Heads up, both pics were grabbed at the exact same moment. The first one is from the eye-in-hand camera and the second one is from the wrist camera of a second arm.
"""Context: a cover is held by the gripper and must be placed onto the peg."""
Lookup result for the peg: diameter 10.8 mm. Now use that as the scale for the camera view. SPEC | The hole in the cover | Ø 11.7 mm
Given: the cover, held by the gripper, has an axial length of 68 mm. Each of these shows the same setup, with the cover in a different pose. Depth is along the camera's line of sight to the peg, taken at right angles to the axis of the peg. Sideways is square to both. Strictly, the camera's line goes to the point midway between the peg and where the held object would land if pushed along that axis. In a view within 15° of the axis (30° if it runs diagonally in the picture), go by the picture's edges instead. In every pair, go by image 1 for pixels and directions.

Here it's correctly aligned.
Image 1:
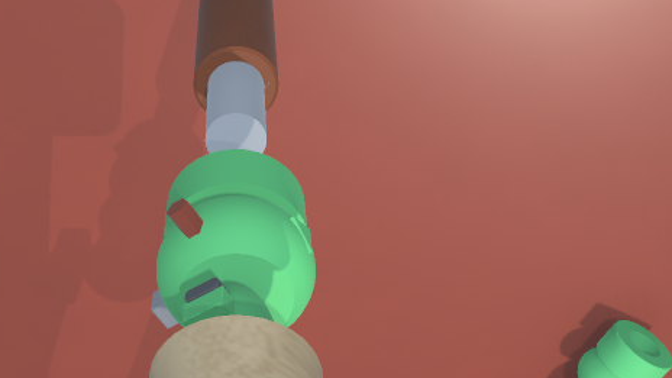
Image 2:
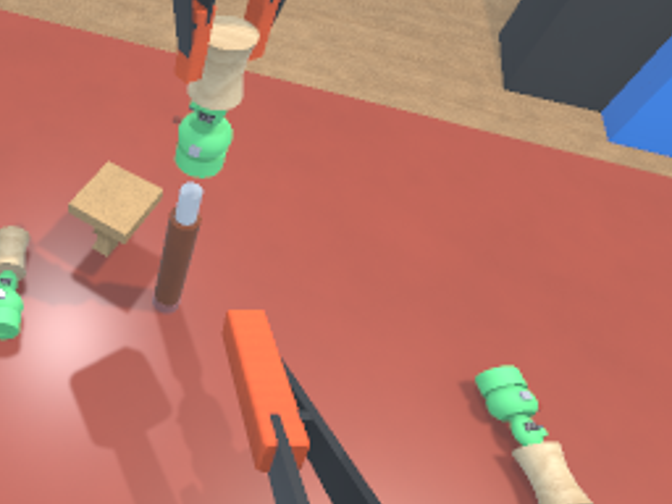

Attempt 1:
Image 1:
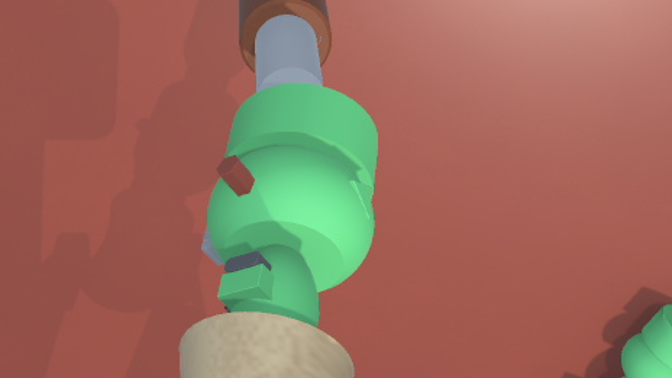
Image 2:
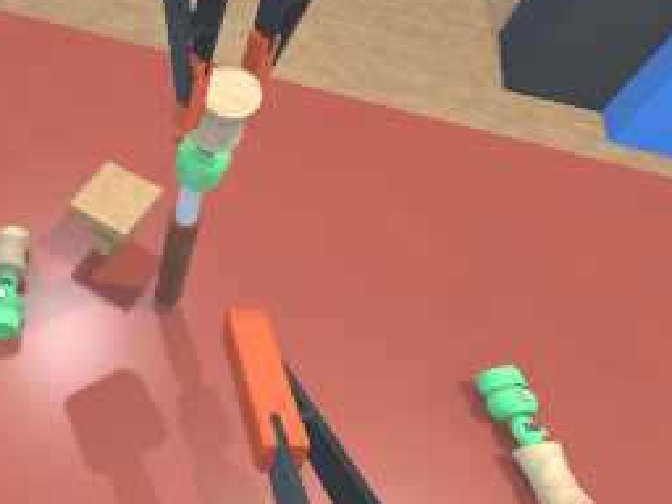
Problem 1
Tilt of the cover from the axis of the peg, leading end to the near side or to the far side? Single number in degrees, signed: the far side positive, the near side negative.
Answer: -14

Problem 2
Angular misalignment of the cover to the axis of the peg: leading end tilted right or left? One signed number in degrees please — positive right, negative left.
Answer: 11

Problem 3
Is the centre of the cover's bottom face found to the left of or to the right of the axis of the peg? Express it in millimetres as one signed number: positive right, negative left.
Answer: 1.6

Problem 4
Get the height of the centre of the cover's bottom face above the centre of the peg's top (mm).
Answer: 13.5 mm

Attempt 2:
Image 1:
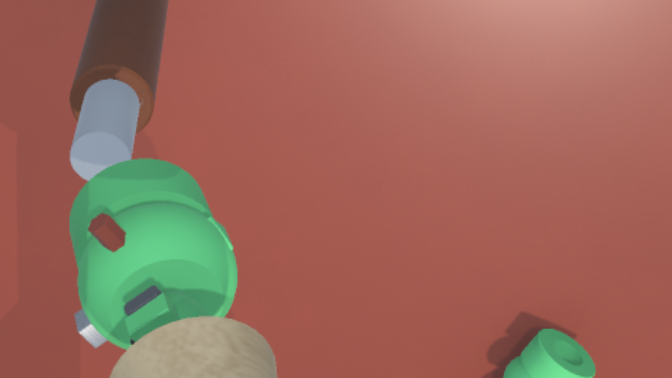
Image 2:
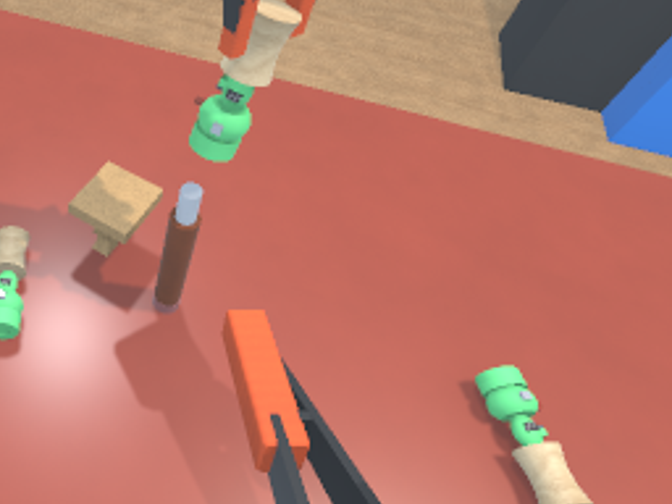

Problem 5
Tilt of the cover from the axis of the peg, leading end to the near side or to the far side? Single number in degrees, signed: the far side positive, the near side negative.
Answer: 4

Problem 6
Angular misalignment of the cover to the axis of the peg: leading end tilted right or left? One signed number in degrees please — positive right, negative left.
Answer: -14

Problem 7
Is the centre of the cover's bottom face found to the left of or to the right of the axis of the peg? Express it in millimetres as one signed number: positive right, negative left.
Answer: 7.9

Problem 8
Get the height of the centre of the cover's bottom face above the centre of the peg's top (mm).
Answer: 23.3 mm

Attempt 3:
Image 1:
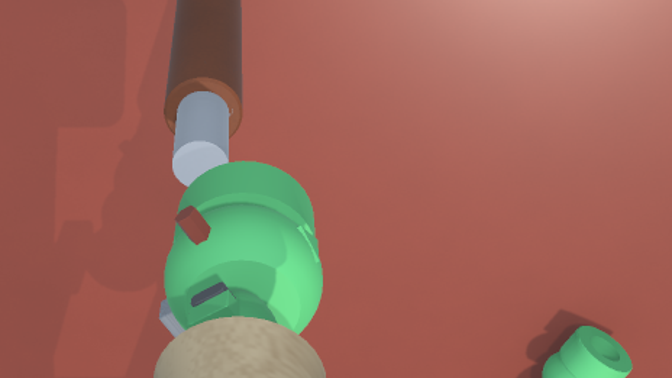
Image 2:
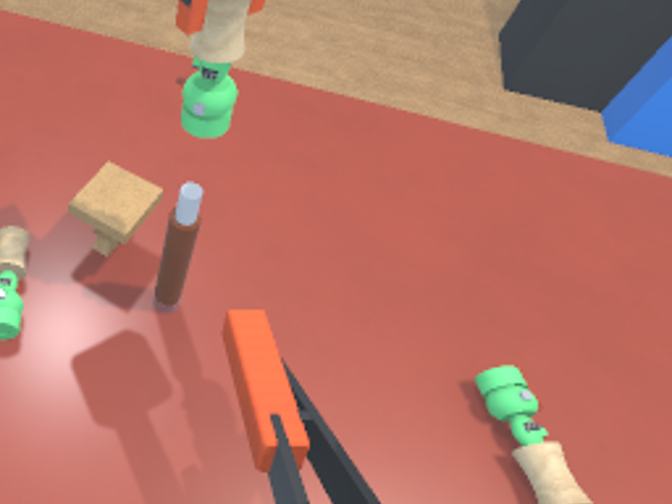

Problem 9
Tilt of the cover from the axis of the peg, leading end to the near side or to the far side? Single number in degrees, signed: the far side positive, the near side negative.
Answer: 3

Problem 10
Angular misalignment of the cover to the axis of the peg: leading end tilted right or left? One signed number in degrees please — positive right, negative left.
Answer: 2

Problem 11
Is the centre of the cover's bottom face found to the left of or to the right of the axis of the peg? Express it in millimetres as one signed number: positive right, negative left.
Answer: 8.1

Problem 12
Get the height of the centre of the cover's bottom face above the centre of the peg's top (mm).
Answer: 33.1 mm

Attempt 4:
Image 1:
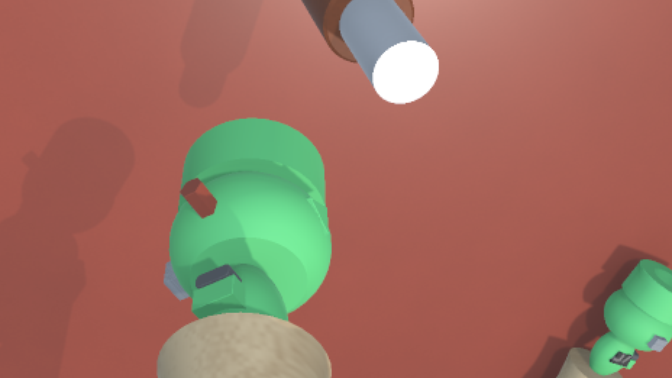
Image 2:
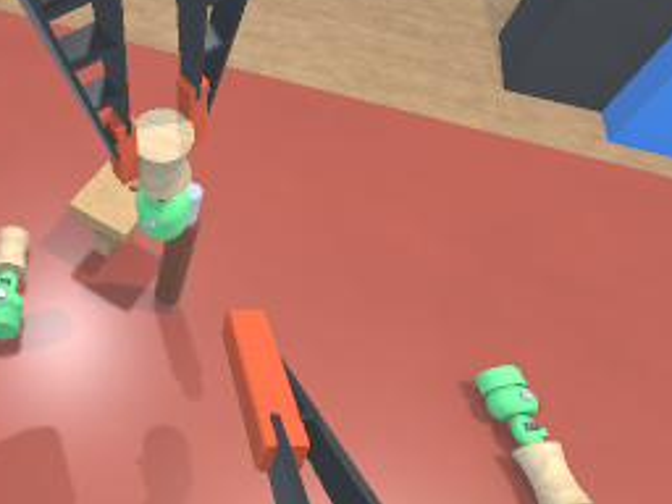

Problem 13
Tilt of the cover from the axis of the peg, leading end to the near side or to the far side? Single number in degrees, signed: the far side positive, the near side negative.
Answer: -1

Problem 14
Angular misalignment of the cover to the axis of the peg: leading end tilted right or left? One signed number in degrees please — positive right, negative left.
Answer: 15

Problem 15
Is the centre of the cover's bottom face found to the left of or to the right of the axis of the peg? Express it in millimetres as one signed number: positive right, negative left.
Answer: -28.2

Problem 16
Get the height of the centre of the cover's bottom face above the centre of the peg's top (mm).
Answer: 7.2 mm
